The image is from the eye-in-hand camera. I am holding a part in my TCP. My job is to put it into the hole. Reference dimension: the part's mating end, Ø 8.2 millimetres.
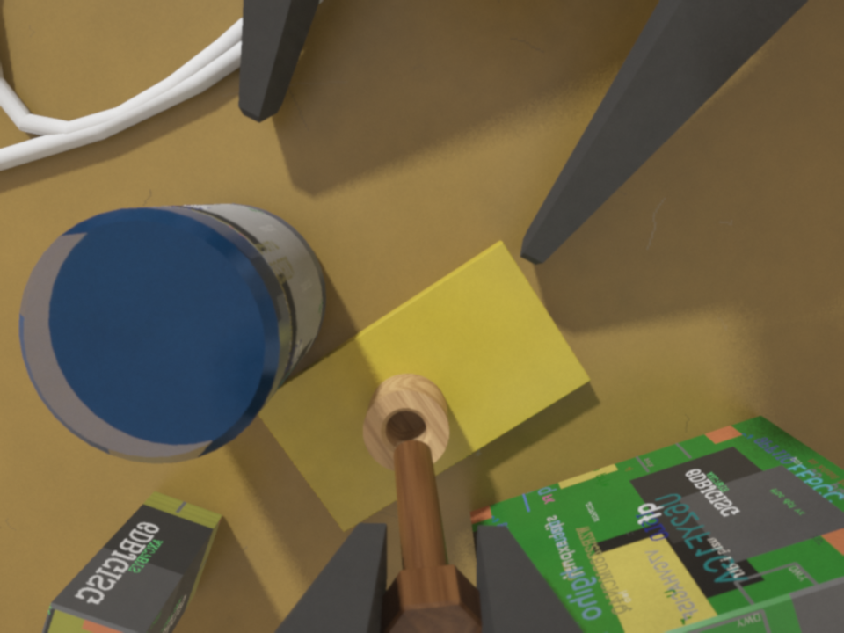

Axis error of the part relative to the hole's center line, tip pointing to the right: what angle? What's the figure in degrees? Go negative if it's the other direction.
-7
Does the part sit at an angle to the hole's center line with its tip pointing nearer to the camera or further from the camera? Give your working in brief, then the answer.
If it were straight, the part would be seen about 22° from end-on
It's seen about 42° from end-on
Its rear end leans 42 - 22 = 20° further from the camera, so its tip points nearer to the camera
So: Nearer
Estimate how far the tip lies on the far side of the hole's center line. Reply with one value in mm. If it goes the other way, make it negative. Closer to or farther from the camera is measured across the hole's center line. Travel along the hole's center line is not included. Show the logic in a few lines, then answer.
Tip at (412, 454), hole at (405, 432)
Gap along the axis ≈ 6.2 mm
Pushed straight in, it lands at (413, 444)
Its miss has a component of 11.6 px further from the camera
Scale that way ≈ 4.29 px/mm
Offset = 11.6 / 4.29 = 2.7 mm
So: 2.7
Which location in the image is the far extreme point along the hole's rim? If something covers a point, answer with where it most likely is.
(404, 451)
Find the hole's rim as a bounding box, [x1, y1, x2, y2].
[385, 412, 426, 451]
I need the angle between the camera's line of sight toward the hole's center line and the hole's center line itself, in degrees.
20°
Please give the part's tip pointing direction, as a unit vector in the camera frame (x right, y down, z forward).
[-0.09, -0.50, 0.86]
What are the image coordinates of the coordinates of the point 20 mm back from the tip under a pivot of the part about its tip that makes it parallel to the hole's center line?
(409, 496)
